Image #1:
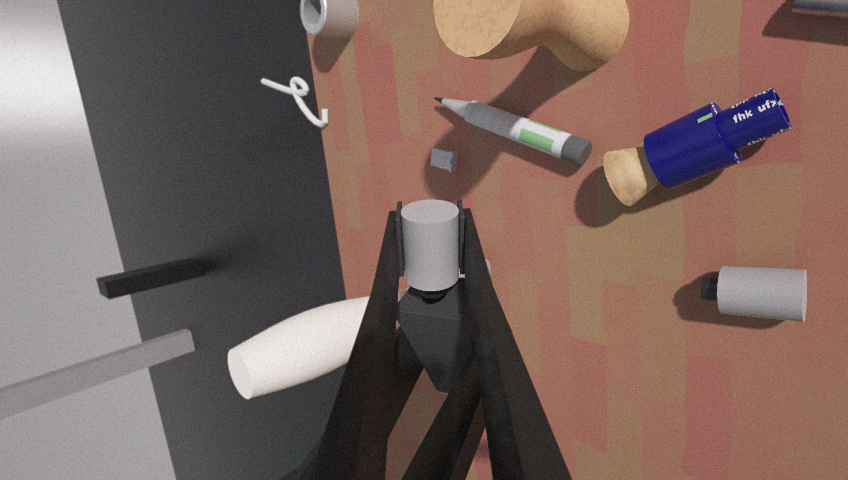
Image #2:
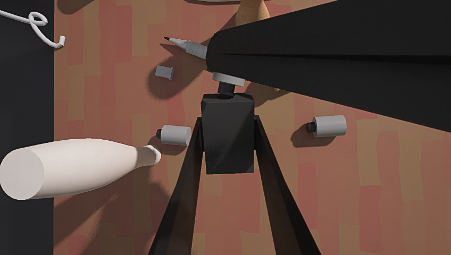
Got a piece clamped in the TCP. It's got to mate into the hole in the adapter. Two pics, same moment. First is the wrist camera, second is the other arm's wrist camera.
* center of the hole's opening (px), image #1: (434, 294)
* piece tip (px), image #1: (432, 291)
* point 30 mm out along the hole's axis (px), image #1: (403, 229)
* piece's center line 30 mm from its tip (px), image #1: (430, 218)
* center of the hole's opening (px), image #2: (225, 97)
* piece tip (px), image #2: (225, 94)
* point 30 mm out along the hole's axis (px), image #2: (223, 45)
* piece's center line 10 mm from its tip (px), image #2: (228, 78)
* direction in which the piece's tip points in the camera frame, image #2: [-0.22, 0.96, 0.17]
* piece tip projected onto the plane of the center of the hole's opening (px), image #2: (225, 97)
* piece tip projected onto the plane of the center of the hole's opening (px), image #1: (434, 295)
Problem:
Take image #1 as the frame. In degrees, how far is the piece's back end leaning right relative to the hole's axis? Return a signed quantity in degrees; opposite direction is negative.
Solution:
20
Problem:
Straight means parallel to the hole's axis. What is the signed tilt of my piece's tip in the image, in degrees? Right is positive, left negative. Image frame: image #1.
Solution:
-20°
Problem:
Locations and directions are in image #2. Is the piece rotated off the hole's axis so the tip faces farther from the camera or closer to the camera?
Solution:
closer
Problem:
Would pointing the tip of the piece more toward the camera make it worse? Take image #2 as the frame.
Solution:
Yes
